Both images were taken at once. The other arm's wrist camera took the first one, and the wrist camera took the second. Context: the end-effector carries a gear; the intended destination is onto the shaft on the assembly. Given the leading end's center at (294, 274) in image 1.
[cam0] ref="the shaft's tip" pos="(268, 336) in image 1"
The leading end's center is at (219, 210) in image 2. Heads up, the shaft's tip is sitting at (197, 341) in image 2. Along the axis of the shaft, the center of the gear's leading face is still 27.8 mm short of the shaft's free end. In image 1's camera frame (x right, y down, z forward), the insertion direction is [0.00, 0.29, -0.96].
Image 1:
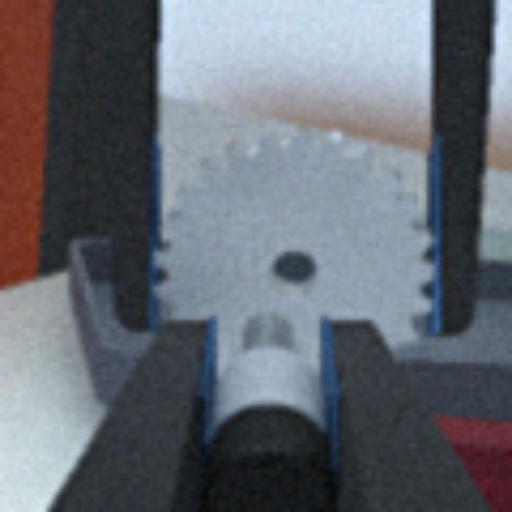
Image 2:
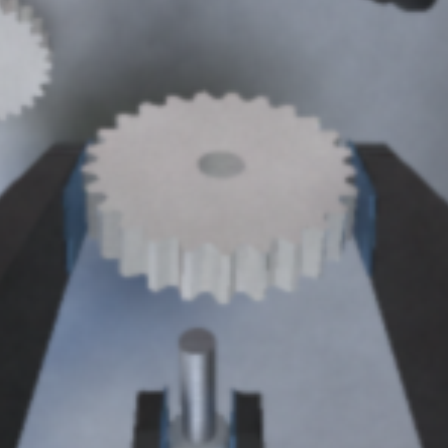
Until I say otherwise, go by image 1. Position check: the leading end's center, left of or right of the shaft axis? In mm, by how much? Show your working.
Leading end at (294, 274), shaft at (268, 336)
Gap along the axis ≈ 27.8 mm
Pushed straight on, it lands at (298, 330)
Its miss has a component of 29.6 px right
Scale that way ≈ 8.55 px/mm
Offset = 29.6 / 8.55 = 3.5 mm
Answer: right, 3.5 mm
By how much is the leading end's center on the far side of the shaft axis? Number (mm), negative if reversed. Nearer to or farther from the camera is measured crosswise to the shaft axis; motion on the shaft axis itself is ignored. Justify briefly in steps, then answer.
Image 1: leading end at (294, 274), shaft at (268, 336)
Image 2: leading end at (219, 210), shaft at (197, 341)
Let g be the gap along the axis, d the offset away from image 1's camera, and s the offset to the right in image 1
s ≈ 3.5 mm
In image 1 it looks 8.4 mm out along the axis: 0.28 g - 0.96 d + 0.04 s = 8.4
In image 2 it looks 18.6 mm out along the axis: 0.69 g + 0.72 d - 0.06 s = 18.6
Solving: g = 27.8 mm, d = -0.5 mm
Answer: -0.5
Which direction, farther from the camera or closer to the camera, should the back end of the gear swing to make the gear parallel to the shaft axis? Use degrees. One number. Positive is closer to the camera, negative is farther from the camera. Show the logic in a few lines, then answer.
Leading end at (294, 274)
10 mm back along its center line: (295, 258)
If it were straight, that would be at (293, 257)
The difference has a component of 1.0 px farther from the camera
At about 6.87 px/mm, that's 1.0 / 6.87 = 0.1 mm
Its back end leans asin(0.1 / 10) = 1° that way, so its leading end points closer to the camera
Answer: 1
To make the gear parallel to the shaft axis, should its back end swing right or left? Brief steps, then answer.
Leading end at (294, 274)
10 mm back along its center line: (295, 258)
If it were straight, that would be at (293, 257)
The difference has a component of 2.4 px right
At about 7.03 px/mm, that's 2.4 / 7.03 = 0.3 mm
Its back end leans asin(0.3 / 10) = 2° that way, so its leading end points left
Answer: left
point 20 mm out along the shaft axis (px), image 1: (268, 293)
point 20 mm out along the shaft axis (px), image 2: (195, 248)
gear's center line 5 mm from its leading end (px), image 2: (220, 183)
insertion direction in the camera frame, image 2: [0.01, 0.79, 0.61]
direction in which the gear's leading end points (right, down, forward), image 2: [-0.03, 0.80, 0.60]
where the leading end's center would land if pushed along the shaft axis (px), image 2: (218, 344)
